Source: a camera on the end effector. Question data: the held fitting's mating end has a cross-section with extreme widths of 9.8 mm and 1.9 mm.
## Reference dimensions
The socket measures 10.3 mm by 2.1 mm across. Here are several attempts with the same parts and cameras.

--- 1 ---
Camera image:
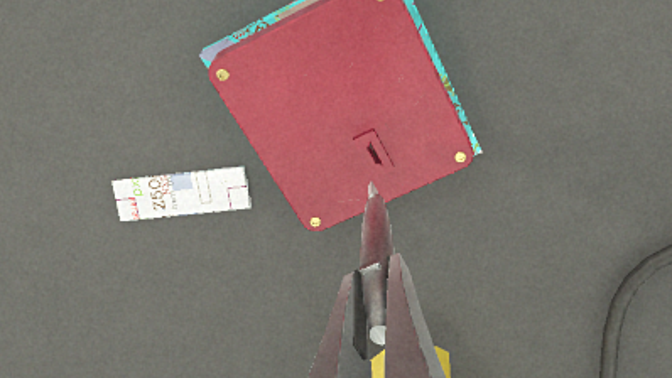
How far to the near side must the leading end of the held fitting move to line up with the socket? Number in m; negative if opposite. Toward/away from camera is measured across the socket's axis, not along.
0.0000
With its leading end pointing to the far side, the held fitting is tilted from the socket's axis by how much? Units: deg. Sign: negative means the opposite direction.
0
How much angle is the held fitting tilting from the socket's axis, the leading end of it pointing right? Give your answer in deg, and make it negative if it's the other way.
0
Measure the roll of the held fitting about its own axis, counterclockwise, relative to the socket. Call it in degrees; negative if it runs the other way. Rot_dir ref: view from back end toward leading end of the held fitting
0
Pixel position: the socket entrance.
[373, 155]
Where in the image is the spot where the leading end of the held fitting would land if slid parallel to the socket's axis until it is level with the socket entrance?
[373, 155]
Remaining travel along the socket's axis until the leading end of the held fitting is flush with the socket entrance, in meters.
0.0286 m

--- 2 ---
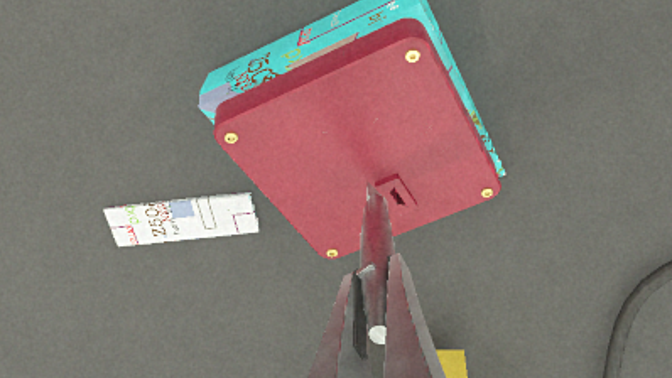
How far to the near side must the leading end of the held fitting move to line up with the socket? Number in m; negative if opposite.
-0.0074
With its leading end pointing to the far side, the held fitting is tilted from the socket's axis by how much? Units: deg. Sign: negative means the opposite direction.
19
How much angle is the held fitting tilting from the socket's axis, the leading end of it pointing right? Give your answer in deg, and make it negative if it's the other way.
3
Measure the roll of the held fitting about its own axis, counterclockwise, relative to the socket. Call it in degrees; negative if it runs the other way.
15
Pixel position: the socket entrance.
[397, 198]
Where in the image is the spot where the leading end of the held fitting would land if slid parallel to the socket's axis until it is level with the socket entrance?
[374, 186]
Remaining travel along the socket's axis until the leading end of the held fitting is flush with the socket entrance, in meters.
0.0026 m

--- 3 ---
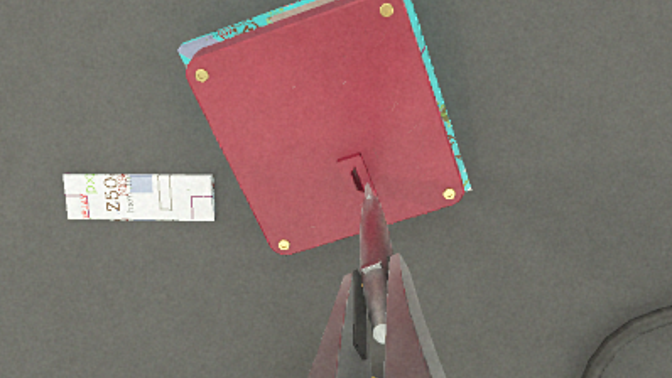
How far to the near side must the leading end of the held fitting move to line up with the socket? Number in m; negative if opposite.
0.0027
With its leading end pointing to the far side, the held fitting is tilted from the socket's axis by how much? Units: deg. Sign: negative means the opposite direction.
1
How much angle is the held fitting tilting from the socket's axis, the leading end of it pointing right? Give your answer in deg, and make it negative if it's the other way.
-2
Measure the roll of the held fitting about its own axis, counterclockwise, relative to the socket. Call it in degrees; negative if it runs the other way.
2
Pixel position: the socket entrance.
[357, 181]
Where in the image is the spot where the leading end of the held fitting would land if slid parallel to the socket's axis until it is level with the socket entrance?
[370, 188]
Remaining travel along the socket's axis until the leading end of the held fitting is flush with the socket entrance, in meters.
0.0042 m

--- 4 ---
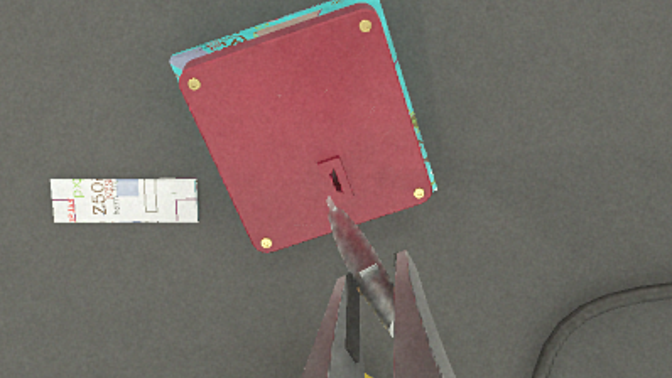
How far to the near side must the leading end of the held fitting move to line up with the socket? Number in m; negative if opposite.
-0.0034
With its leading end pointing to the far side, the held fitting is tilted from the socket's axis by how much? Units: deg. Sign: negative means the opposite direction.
2
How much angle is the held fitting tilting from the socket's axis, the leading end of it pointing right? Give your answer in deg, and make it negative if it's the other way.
-10
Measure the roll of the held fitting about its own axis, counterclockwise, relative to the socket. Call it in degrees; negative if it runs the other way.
4
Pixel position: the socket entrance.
[335, 182]
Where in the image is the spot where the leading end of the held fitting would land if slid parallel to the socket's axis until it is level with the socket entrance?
[328, 174]
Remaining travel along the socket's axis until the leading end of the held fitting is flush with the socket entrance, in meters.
0.0257 m
